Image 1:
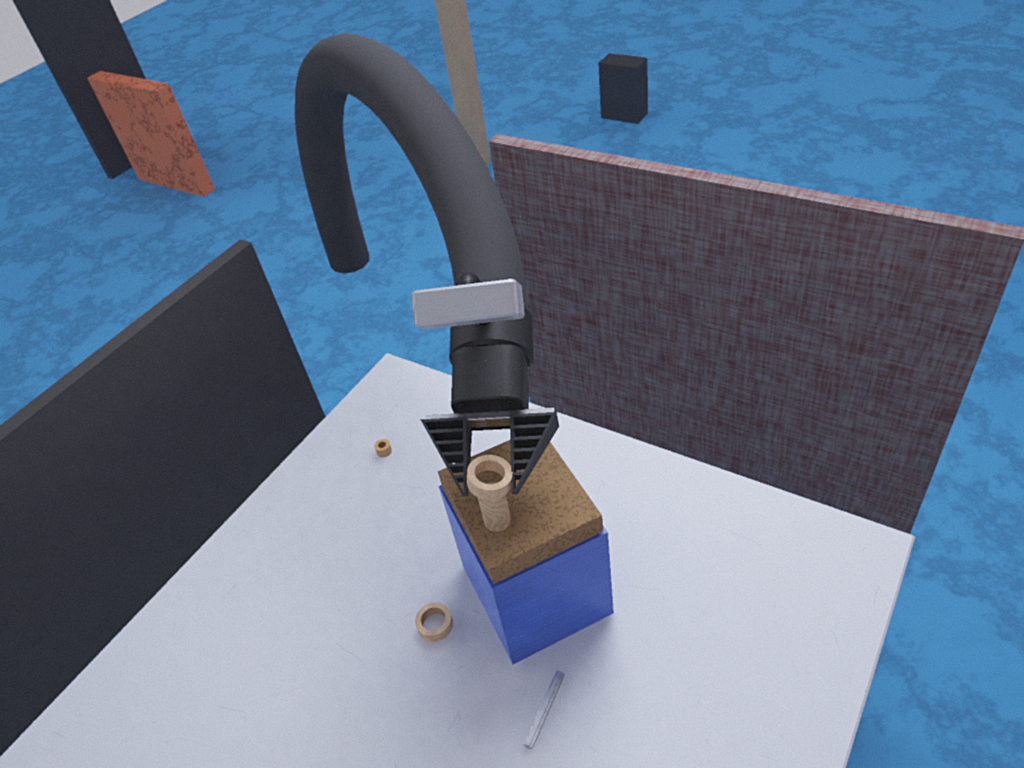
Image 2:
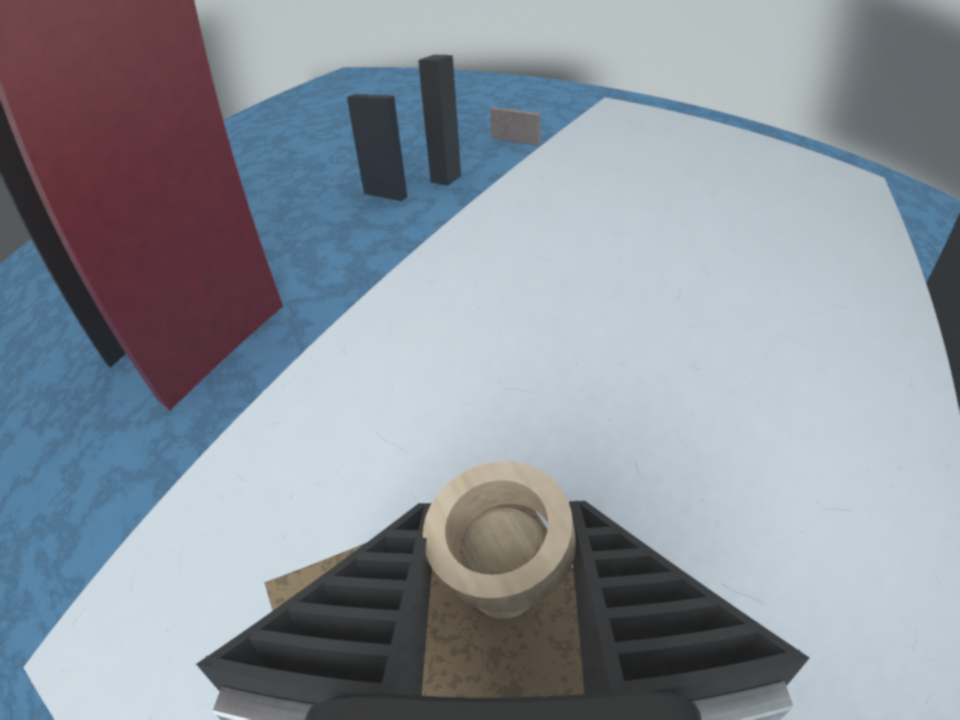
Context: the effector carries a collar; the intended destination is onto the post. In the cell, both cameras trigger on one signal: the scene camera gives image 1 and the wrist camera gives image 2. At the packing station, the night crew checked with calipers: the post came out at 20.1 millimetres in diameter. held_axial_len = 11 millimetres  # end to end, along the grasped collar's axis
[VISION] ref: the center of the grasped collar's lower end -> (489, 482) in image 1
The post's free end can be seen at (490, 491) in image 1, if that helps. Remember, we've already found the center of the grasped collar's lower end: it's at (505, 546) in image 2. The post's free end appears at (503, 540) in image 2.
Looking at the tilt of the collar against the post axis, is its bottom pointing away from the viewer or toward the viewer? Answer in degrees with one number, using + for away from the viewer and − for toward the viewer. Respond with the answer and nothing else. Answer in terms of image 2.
1

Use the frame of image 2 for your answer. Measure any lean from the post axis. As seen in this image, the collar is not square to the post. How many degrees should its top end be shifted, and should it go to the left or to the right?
11 degrees, to the right

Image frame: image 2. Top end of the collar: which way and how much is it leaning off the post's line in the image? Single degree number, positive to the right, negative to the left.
-11°

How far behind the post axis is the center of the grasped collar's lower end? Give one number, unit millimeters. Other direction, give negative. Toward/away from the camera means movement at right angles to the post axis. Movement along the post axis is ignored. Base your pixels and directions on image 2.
-3.7

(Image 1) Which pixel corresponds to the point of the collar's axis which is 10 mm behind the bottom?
(489, 473)

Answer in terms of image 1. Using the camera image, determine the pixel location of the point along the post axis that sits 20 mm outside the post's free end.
(486, 473)

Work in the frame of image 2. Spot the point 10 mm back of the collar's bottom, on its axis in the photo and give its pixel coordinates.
(497, 528)

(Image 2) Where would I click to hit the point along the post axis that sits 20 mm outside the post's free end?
(503, 501)

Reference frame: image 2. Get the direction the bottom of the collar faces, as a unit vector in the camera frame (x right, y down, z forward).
[0.23, 0.68, 0.70]

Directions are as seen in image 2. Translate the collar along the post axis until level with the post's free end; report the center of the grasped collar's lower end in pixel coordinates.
(505, 554)

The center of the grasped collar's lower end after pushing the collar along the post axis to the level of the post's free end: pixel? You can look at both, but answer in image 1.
(490, 487)

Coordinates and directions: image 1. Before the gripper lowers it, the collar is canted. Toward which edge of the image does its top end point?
Right

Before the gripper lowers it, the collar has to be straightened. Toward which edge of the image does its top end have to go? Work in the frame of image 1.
Left
